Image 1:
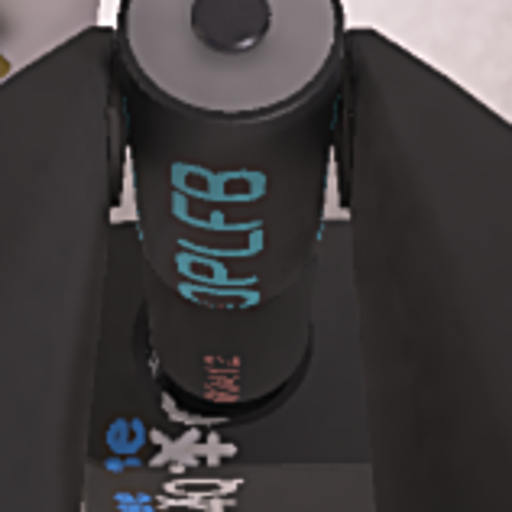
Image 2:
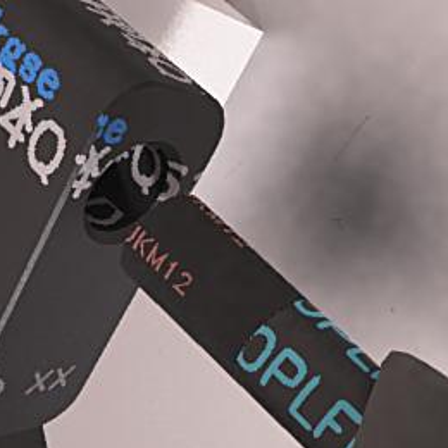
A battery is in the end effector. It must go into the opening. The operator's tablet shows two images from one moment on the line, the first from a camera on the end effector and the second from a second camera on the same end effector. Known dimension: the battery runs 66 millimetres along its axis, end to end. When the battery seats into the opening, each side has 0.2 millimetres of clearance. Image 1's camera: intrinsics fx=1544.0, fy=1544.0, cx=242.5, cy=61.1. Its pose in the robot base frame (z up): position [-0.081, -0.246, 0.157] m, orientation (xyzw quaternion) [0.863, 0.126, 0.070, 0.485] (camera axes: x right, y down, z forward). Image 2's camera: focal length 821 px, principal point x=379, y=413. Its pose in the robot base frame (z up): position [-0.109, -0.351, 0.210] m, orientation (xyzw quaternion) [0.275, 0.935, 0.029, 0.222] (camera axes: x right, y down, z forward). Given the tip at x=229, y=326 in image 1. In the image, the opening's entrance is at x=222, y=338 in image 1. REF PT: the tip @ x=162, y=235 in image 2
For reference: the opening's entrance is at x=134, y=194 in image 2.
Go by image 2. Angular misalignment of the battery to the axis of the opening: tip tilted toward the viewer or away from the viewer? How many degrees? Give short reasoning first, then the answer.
Tip at x=162, y=235
30 mm back along its center line: x=280, y=349
If it were straight, that would be at x=283, y=345
The difference has a component of 0.6 px away from the viewer
At about 1.98 px/mm, that's 0.6 / 1.98 = 0.3 mm
Its tail end leans asin(0.3 / 30) = 1° that way, so its tip points toward the viewer
Final answer: toward, 1 degree
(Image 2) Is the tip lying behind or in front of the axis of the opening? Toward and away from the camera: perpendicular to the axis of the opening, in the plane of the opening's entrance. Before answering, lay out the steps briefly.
Image 2: tip at x=162, y=235, opening at x=134, y=194
Image 1: tip at x=229, y=326, opening at x=222, y=338
Let g be the gap along the axis, d the offset away from image 2's camera, and s the offset downward in image 2
s ≈ 2.1 mm
In image 2 it looks 7.7 mm out along the axis: 0.84 g + 0.54 d = 7.7
In image 1 it looks 1.3 mm out along the axis: 0.36 g + 0.82 d - 0.45 s = 1.3
Solving: g = 10.3 mm, d = -1.8 mm
Final answer: in front
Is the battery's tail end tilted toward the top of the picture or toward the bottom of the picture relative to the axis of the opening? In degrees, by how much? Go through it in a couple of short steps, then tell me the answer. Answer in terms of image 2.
Tip at x=162, y=235
30 mm back along its center line: x=280, y=349
If it were straight, that would be at x=283, y=345
The difference has a component of 4.1 px toward the bottom of the picture
At about 5.96 px/mm, that's 4.1 / 5.96 = 0.7 mm
Its tail end leans asin(0.7 / 30) = 1° that way, so its tip points toward the top of the picture
Final answer: down, 1 degree
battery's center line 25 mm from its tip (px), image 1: x=230, y=234
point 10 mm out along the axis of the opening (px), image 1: x=220, y=307
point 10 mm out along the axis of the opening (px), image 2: x=172, y=229
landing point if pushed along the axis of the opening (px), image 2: x=122, y=199
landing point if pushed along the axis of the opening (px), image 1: x=231, y=358
